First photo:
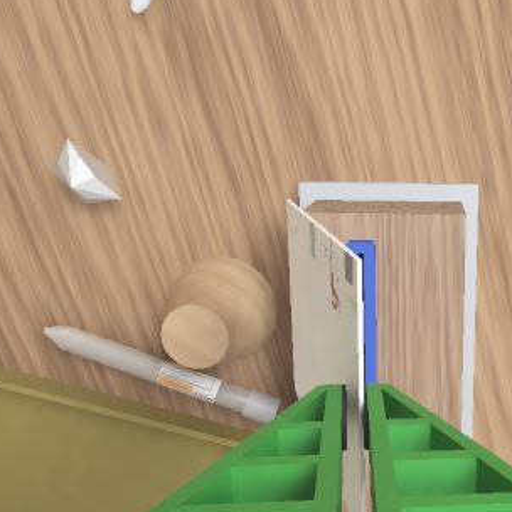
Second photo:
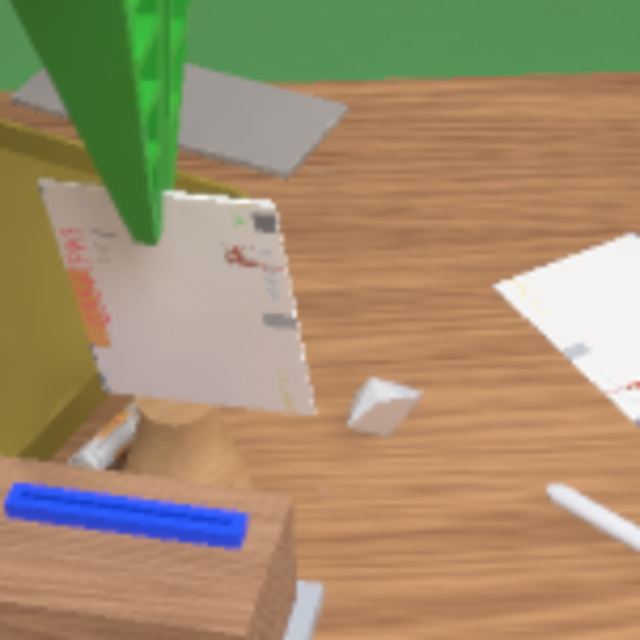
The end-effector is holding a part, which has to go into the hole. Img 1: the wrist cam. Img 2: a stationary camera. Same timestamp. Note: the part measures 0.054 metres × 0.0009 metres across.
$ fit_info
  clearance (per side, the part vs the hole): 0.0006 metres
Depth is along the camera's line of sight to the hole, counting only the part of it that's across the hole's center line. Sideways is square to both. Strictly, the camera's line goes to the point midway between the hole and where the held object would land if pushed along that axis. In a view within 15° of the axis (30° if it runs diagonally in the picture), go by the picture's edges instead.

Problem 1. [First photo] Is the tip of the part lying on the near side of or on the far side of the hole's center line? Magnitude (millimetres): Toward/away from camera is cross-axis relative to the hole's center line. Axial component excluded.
9.5 mm to the near side

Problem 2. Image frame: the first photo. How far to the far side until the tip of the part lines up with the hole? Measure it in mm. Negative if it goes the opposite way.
9.5

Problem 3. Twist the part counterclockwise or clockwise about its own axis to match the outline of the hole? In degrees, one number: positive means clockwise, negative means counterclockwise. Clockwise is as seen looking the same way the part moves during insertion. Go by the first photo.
0

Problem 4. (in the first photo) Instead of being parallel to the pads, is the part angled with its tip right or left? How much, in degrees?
12 degrees left

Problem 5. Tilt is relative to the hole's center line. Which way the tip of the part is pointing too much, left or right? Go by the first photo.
It points too much to the left.

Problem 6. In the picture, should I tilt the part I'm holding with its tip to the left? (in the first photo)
No
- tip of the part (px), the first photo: (292, 298)
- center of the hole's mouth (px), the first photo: (361, 341)
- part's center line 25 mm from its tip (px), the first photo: (306, 321)
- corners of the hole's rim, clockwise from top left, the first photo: (356, 254), (363, 254), (366, 422), (359, 422)
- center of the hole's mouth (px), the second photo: (125, 508)
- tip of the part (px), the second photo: (210, 402)
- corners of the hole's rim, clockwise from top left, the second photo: (23, 491), (231, 519), (229, 525), (20, 497)
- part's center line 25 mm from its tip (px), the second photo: (195, 346)
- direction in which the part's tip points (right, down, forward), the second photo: [0.09, 0.61, 0.79]
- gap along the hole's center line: 23.6 mm
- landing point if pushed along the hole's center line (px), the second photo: (214, 473)
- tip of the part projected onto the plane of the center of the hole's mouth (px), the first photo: (304, 281)

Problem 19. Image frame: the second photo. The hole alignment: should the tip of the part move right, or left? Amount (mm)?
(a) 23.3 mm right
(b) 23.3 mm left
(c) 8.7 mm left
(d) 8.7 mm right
b

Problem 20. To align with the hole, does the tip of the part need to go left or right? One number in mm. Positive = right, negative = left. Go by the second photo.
-23.3

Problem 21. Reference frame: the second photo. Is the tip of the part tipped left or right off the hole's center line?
right

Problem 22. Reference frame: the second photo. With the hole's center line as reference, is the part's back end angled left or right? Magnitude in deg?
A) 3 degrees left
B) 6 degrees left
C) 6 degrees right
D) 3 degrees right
B
